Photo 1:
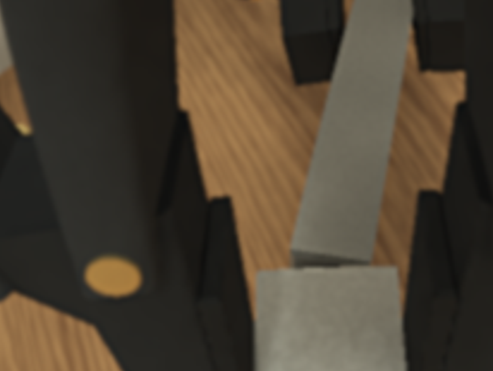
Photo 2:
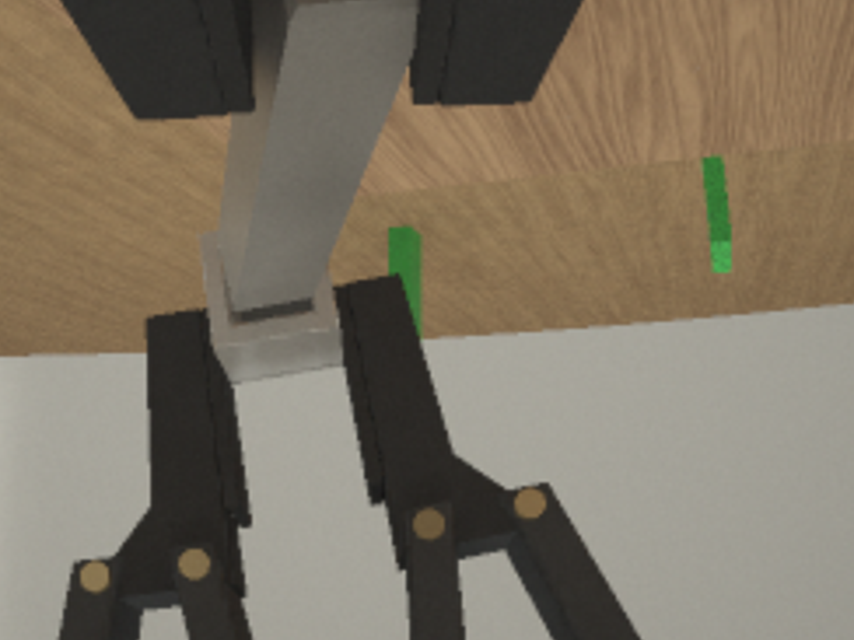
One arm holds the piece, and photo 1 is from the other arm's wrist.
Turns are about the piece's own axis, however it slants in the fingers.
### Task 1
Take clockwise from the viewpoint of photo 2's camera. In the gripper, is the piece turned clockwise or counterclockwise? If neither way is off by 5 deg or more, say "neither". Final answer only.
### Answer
Counterclockwise
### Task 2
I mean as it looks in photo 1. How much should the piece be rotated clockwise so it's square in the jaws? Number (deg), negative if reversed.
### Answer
-12
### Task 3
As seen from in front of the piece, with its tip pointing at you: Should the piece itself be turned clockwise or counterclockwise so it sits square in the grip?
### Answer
Counterclockwise
